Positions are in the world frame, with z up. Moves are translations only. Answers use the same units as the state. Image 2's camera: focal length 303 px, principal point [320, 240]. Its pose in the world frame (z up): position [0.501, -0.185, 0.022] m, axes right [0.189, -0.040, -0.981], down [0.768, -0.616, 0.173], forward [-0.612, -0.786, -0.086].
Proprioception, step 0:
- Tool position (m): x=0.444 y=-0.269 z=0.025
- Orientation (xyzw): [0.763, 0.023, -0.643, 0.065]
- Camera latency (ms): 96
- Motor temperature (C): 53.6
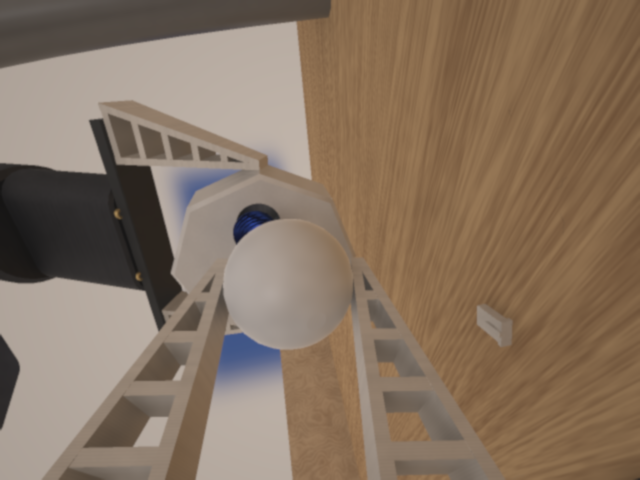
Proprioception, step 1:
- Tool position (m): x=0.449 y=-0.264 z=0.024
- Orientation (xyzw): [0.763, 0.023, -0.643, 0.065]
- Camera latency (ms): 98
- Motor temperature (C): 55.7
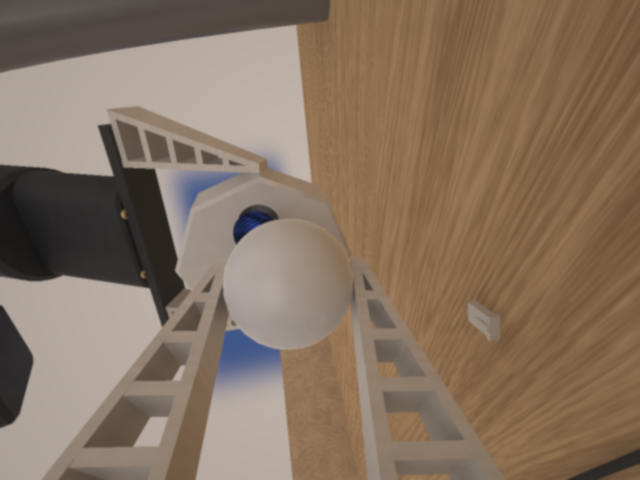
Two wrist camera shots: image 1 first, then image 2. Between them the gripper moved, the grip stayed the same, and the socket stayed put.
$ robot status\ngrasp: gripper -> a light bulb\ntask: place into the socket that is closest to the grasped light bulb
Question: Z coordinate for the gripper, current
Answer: 0.024 m
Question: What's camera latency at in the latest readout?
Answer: 98 ms
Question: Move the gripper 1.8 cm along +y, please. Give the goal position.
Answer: x=0.449 y=-0.246 z=0.024
